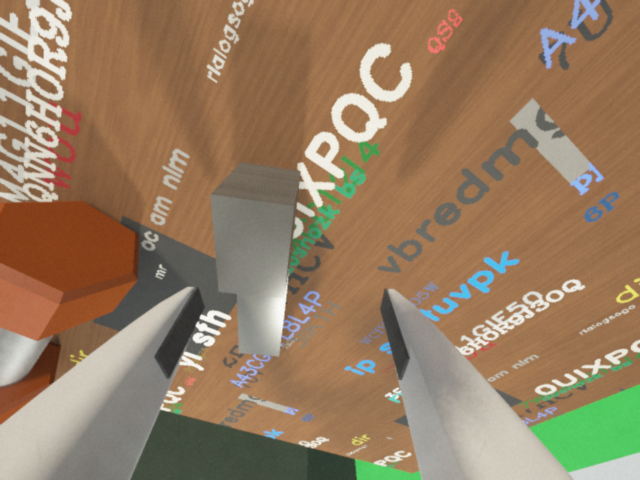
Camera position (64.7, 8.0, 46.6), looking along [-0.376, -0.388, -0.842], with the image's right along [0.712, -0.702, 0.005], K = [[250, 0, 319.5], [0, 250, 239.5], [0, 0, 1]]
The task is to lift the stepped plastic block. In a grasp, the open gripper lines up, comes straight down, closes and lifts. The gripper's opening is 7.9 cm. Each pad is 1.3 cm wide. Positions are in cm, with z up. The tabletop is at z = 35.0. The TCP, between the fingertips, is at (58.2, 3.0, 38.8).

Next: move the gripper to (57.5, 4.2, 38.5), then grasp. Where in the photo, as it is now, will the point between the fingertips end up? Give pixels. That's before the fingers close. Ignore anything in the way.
(262, 286)

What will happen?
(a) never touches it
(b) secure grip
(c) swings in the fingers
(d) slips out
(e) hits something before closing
b
